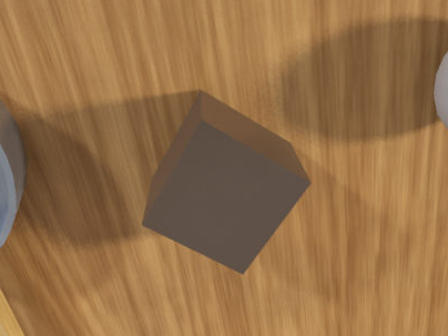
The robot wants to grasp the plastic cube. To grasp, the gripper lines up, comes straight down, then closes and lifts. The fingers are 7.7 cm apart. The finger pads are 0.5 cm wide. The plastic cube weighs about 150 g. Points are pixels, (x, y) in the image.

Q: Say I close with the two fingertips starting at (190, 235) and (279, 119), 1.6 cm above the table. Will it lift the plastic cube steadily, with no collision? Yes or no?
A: Yes
